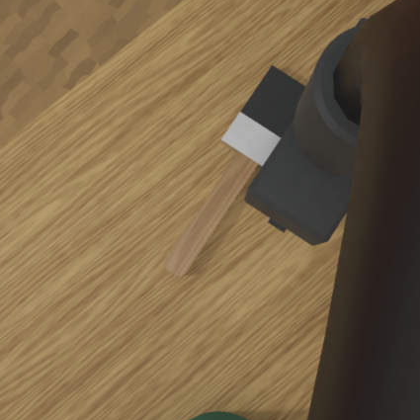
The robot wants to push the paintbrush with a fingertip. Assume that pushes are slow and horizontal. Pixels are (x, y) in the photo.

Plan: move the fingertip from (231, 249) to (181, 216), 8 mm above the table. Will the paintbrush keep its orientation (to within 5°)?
No.
